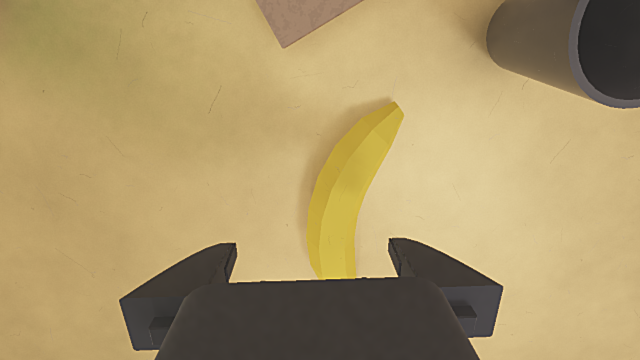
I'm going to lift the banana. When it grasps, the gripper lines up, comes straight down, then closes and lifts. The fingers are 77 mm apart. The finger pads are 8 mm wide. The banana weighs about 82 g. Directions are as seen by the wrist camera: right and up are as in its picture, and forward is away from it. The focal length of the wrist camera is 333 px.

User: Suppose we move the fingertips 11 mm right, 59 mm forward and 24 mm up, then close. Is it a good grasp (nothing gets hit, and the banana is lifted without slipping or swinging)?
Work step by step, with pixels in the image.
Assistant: Open fingertips: (275, 196) and (387, 193)
Their height above the table: 6 mm
Way in: clear.
The fingers overlap it by 23 mm from their tips.
Width at the pads: 36 mm
Once gripped, the pads press on it about 15° from head-on.
Weight: about 82 g
Center of mass: (342, 212), 11 mm horizontally from the middle of where it's gripped
The pads can hold that.
Answer: Yes.

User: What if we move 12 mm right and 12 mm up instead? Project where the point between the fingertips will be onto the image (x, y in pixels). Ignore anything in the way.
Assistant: (335, 223)

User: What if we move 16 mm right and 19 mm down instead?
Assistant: (344, 283)

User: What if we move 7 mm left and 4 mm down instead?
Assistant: (298, 254)

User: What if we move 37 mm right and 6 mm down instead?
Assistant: (386, 258)

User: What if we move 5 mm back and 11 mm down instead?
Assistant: (312, 271)

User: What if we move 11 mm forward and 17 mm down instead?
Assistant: (313, 273)

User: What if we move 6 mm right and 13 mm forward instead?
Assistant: (324, 241)

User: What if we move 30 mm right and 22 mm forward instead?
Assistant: (366, 238)
